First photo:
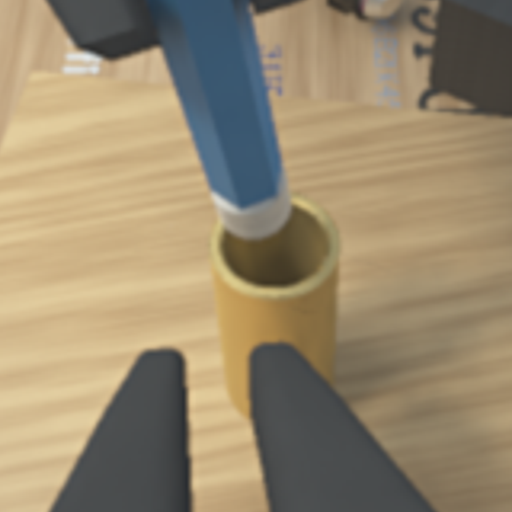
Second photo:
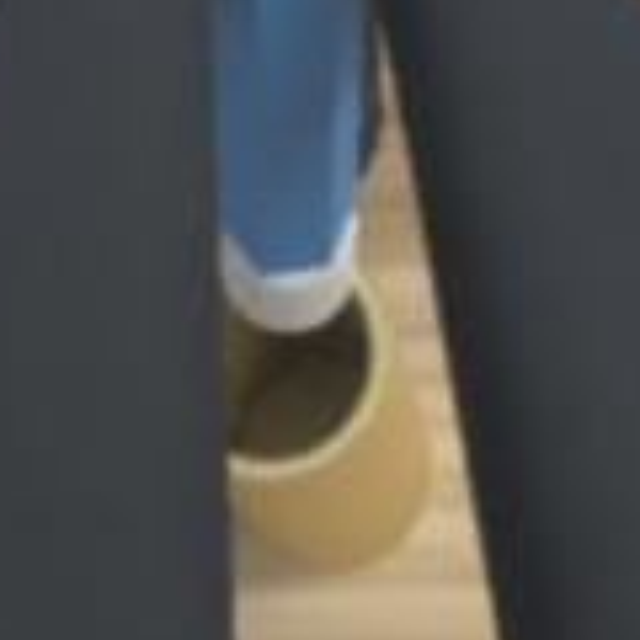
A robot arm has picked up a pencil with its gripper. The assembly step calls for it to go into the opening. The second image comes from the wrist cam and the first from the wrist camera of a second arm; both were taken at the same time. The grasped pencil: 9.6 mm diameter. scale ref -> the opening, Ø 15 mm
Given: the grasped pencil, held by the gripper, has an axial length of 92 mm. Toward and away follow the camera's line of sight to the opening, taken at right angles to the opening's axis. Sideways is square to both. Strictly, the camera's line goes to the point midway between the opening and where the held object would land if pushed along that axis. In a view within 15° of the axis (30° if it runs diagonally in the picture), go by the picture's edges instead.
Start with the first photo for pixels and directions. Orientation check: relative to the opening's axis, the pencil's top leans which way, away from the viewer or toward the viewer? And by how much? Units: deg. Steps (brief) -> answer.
If it were straight, the pencil would be seen about 36° from end-on
It's seen about 26° from end-on
Its top leans 36 - 26 = 10° toward the viewer, so its leading end points away from the viewer
=> Toward, 10 deg
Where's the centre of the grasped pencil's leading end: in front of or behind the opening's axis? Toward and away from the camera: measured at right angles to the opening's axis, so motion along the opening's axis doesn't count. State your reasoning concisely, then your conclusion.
The first photo: leading end at (255, 207), opening at (274, 241)
The second photo: leading end at (288, 271), opening at (271, 350)
Let g be the gap along the axis, d the offset away from the first photo's camera, and s the offset to the right in the first photo
s ≈ -2.3 mm
In the first photo it looks 4.4 mm out along the axis: 0.56 g + 0.83 d + 0.01 s = 4.4
In the second photo it looks 4.0 mm out along the axis: 0.26 g - 0.75 d + 0.61 s = 4.0
Solving: g = 12.3 mm, d = -3.0 mm
=> In front
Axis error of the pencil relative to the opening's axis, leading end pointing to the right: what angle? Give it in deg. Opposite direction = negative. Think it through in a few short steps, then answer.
Leading end at (255, 207)
30 mm back along its center line: (221, 85)
If it were straight, that would be at (245, 43)
The difference has a component of 25.5 px to the left
At about 9.38 px/mm, that's 25.5 / 9.38 = 2.7 mm
Its top leans asin(2.7 / 30) = 5° that way, so its leading end points to the right
=> +5
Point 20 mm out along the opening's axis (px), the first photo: (270, 151)
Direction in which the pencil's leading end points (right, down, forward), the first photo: [0.14, 0.48, 0.87]
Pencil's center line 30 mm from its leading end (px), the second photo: (287, 66)
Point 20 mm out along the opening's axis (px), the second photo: (234, 280)
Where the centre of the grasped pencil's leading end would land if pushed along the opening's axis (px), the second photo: (307, 313)
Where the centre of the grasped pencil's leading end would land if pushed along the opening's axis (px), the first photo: (258, 259)
